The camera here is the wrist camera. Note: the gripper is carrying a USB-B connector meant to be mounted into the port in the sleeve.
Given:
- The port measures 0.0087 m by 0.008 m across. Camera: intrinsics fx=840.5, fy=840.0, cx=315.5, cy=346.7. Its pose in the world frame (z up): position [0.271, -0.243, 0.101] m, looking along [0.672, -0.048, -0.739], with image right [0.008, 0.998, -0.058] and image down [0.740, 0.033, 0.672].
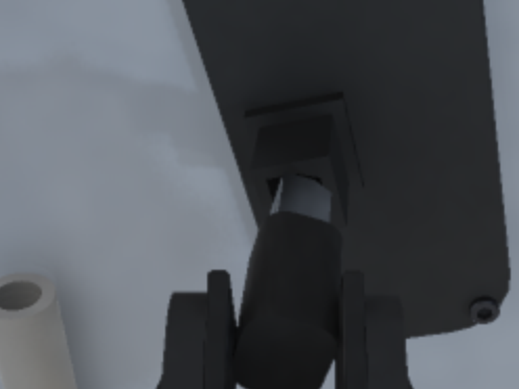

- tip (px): (301, 200)
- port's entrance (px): (299, 199)
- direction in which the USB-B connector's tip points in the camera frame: [0.05, -0.70, 0.72]
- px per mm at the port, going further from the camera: 5.7
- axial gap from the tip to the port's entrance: 4.4 mm
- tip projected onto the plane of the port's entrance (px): (303, 184)

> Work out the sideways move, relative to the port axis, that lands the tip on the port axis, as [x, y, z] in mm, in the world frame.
[2.7, -0.7, 0.0]

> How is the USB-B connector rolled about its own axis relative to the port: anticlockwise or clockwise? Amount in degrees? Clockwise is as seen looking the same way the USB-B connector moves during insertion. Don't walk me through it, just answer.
30° clockwise

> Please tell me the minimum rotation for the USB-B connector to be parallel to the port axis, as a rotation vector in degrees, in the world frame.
[0, -2, 0]

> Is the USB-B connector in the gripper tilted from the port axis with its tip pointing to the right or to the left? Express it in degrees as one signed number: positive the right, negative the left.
-1

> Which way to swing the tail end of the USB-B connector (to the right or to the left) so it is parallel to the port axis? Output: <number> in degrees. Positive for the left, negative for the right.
1

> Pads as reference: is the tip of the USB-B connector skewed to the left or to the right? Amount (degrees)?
4° right

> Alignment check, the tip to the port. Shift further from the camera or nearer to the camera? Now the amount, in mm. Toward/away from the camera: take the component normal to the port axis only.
2.7 mm further

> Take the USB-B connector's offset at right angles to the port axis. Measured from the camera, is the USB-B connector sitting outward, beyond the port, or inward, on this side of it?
Inward
